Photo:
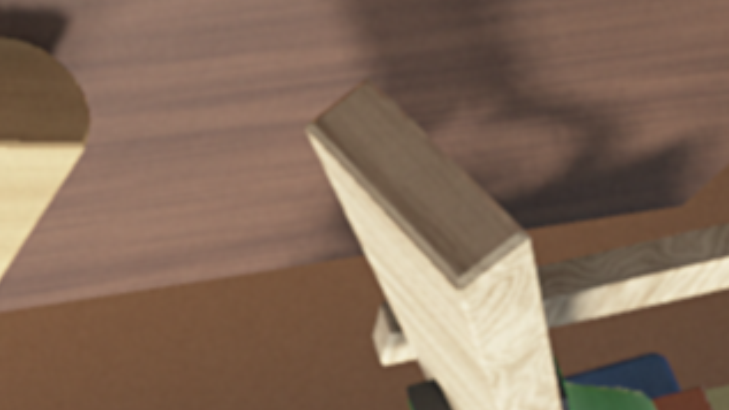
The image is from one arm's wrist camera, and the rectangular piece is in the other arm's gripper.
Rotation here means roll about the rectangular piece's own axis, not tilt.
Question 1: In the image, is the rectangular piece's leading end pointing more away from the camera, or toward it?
toward
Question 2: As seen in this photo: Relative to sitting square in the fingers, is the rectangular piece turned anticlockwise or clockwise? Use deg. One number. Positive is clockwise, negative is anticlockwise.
-22
